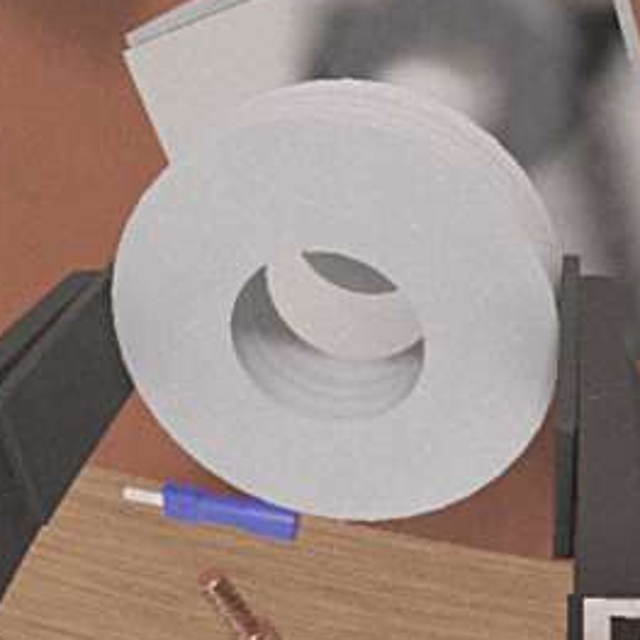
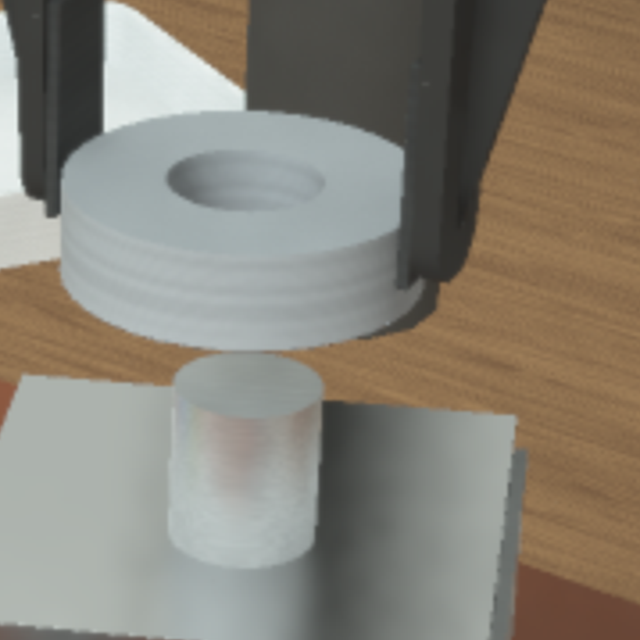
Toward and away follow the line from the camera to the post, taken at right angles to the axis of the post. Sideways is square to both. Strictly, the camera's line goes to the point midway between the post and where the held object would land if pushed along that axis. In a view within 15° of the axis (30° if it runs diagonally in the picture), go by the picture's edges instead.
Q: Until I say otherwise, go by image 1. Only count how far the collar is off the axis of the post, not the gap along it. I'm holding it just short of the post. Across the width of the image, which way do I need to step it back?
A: To the left.
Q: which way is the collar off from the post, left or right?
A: right
